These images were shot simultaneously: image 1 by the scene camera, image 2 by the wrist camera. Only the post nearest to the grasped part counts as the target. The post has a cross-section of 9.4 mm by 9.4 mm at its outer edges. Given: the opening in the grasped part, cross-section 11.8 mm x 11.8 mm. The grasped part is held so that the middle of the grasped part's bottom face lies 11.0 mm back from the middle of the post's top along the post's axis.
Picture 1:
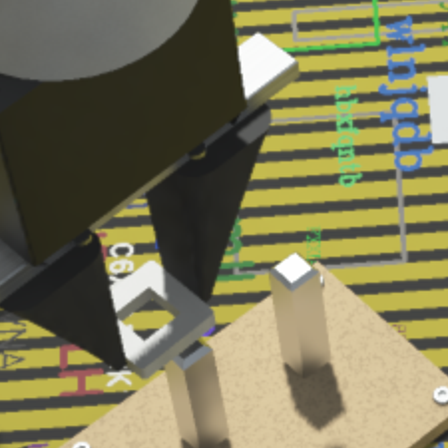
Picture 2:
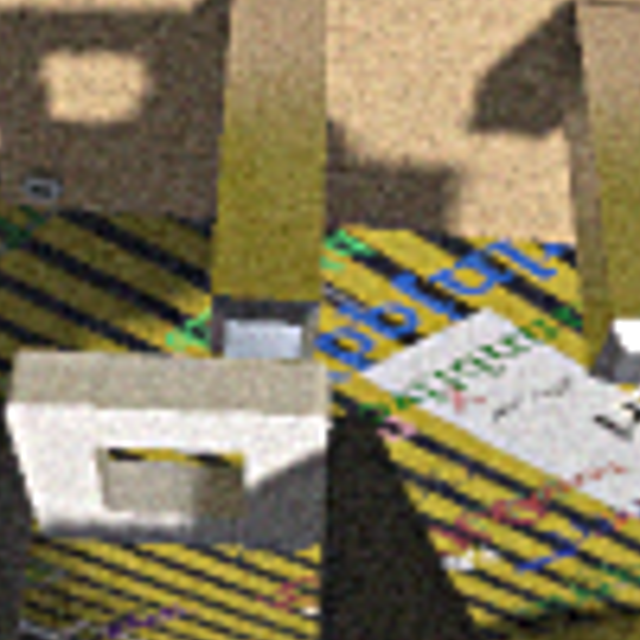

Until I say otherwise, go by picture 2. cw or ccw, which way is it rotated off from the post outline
ccw

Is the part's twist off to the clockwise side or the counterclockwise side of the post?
counterclockwise

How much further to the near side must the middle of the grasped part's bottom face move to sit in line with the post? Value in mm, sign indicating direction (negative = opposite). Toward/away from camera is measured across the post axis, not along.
-3.7

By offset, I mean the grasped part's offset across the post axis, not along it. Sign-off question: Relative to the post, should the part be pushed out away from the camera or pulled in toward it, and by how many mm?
Out away from the camera, 3.7 mm

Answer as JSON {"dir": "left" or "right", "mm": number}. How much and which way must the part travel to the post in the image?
{"dir": "right", "mm": 6.7}
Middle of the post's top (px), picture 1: x=185, y=345
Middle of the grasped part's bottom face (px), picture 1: x=149, y=325
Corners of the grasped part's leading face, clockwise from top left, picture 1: x=81, y=327, x=154, y=271, x=218, y=323, x=144, y=382
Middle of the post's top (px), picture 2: x=262, y=343
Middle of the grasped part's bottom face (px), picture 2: x=176, y=429
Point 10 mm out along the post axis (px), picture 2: x=257, y=445
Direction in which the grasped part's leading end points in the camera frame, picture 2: [0.04, -0.84, 0.54]
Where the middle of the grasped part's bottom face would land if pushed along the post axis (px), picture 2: x=185, y=315
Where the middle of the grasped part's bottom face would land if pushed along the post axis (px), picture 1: x=155, y=351

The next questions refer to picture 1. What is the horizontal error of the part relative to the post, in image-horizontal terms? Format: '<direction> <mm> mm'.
left 7.6 mm
